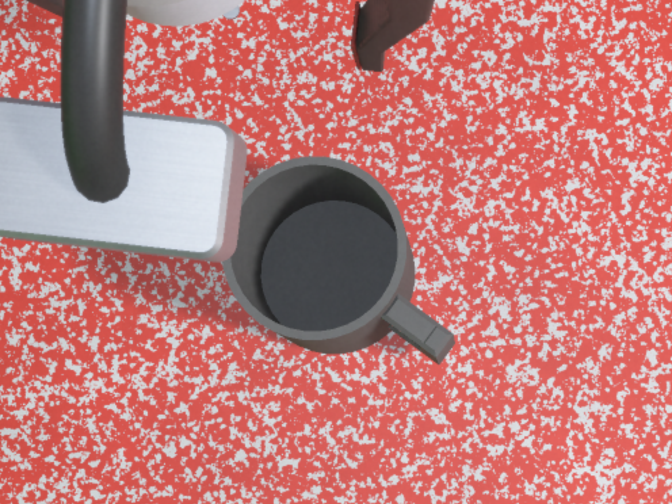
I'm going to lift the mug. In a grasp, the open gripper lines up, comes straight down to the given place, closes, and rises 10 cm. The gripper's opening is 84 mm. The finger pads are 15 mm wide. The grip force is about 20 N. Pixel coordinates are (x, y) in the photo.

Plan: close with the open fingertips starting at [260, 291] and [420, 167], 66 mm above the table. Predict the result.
A finger hits the mug on the way in.
